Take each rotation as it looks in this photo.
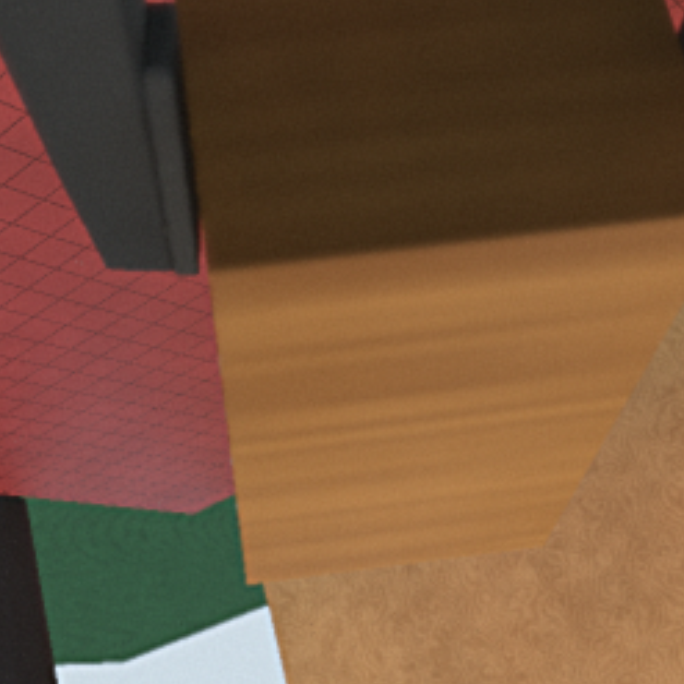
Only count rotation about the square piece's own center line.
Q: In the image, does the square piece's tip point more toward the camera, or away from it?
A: away
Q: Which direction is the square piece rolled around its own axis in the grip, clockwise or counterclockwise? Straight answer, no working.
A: counterclockwise
